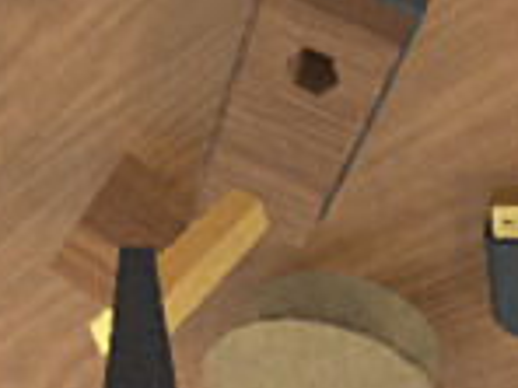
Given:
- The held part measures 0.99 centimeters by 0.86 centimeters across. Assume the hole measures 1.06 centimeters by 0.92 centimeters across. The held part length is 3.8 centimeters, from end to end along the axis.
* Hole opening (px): (311, 72)
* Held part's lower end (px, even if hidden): (243, 213)
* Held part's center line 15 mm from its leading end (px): (199, 257)
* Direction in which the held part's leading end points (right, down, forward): [0.56, -0.53, 0.64]
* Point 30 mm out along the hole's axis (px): (265, 167)
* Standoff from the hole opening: 31.6 mm
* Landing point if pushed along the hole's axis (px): (293, 110)
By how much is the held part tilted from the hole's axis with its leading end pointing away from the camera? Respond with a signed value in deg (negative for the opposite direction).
+8
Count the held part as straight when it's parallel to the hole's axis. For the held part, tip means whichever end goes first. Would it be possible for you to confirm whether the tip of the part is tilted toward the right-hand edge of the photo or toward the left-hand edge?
It is tilted toward the right-hand edge.
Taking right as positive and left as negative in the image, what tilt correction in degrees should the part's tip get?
-11°
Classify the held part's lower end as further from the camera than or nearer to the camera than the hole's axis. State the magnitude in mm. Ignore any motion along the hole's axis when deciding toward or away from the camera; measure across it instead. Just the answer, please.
9.9 mm further
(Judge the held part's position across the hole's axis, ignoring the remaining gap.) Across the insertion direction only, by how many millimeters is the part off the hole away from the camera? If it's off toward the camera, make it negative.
+9.9 mm
